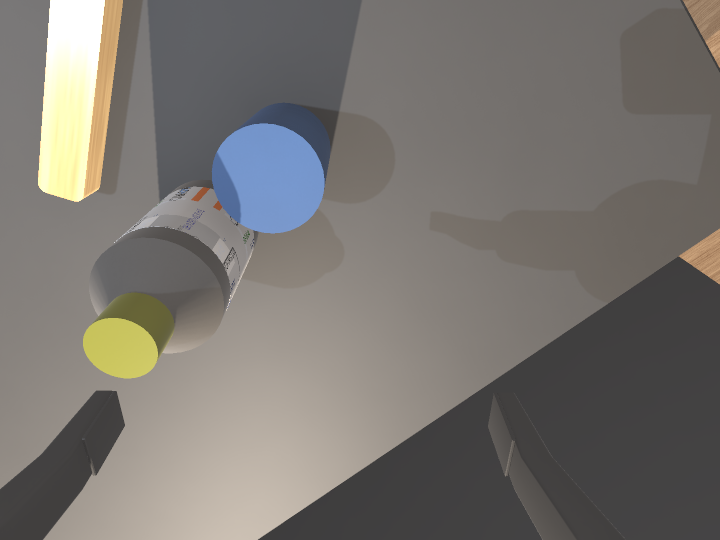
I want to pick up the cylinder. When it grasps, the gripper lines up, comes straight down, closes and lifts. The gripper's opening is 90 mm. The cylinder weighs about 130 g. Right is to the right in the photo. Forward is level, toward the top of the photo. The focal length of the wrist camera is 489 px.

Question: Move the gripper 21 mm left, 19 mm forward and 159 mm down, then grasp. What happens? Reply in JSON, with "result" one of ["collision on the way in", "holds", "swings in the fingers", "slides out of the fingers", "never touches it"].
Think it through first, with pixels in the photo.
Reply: Open fingertips: (203, 167) and (376, 169)
Their height above the table: 35 mm
Way in: clear.
The fingers overlap it by 34 mm from their tips.
Width at the pads: 50 mm
Once gripped, the pads press on it head-on.
Weight: about 130 g
Center of mass: (278, 162), 3 mm horizontally from the middle of where it's gripped
The pads can hold that.
Answer: {"result": "holds"}

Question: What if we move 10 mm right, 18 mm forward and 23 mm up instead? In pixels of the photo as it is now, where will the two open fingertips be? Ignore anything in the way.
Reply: (102, 418) and (583, 420)

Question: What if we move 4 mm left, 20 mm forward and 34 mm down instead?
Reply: (141, 272) and (454, 275)

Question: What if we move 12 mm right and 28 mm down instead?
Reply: (204, 341) and (507, 343)

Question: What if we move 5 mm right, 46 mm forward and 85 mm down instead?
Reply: (210, 143) and (460, 146)

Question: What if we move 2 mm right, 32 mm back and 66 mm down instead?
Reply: (215, 355) and (444, 356)

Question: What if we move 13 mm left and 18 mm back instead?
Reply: (86, 464) and (433, 464)

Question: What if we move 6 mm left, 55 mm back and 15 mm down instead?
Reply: (158, 510) and (439, 510)
